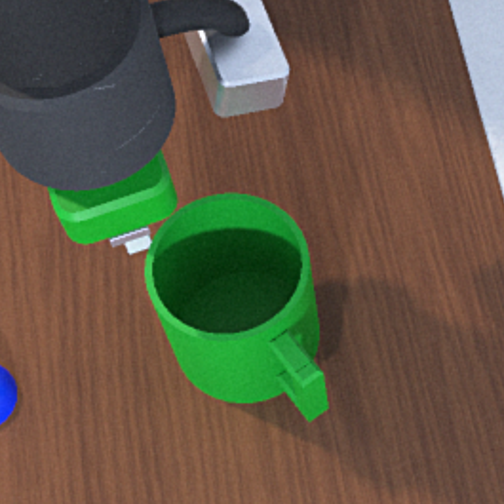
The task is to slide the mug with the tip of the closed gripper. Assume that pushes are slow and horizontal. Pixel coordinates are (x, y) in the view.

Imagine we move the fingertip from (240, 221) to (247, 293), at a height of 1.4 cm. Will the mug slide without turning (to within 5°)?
Yes.
